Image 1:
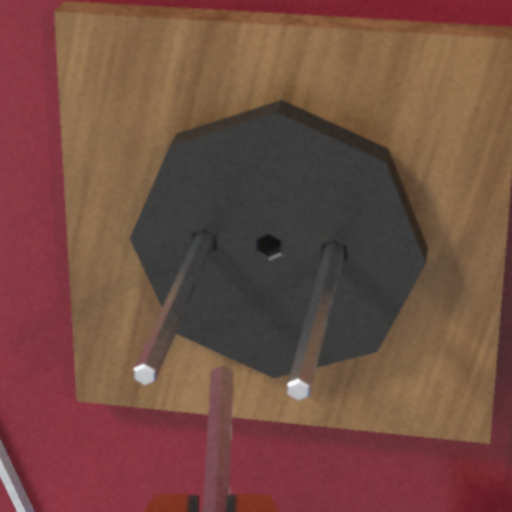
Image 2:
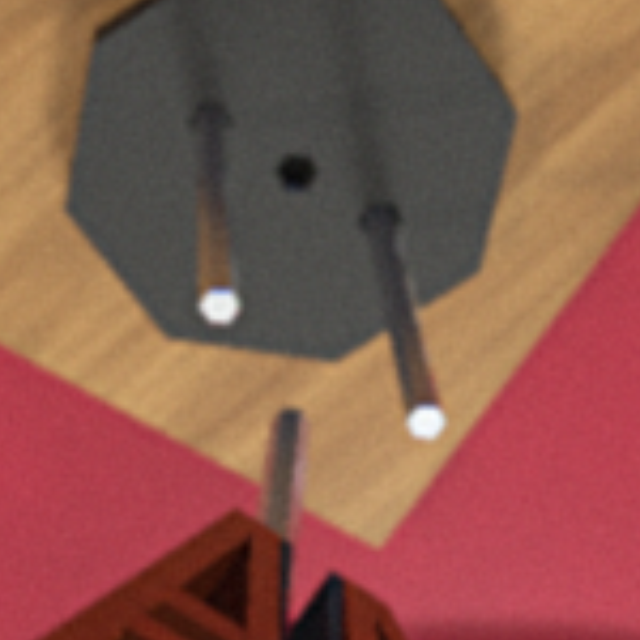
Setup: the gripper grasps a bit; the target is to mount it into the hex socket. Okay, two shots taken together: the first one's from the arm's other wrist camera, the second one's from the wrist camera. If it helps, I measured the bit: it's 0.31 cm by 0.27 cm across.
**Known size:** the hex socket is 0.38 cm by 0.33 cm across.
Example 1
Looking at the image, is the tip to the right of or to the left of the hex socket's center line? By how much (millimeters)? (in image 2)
Left, 3.2 mm
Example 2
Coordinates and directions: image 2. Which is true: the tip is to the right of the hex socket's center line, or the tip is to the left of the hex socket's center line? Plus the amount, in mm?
Left, 3.2 mm
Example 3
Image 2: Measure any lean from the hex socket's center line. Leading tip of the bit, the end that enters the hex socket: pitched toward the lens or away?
Away
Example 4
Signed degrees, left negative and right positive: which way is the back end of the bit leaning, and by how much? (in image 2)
-5°
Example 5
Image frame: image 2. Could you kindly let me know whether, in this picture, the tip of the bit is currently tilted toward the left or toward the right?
The tip is tilted toward the right.
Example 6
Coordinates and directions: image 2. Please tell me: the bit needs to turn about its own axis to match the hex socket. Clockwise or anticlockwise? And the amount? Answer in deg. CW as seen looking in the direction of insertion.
0 degrees
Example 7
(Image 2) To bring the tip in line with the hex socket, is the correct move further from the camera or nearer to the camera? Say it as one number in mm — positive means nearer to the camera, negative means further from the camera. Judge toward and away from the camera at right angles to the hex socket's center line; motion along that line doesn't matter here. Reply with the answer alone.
2.3
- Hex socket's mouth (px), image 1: (268, 247)
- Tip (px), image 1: (222, 375)
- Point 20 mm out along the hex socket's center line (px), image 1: (244, 316)
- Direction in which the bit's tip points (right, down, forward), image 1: [0.00, -0.45, 0.89]
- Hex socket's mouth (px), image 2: (296, 172)
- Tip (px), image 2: (290, 422)
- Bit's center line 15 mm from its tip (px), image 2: (279, 511)
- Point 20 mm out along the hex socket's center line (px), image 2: (310, 268)
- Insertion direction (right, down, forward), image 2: [-0.06, -0.29, 0.95]
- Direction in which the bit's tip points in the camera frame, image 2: [0.05, -0.15, 0.99]
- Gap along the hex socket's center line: 40.2 mm
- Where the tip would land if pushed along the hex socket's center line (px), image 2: (266, 197)
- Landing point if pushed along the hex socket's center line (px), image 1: (275, 224)
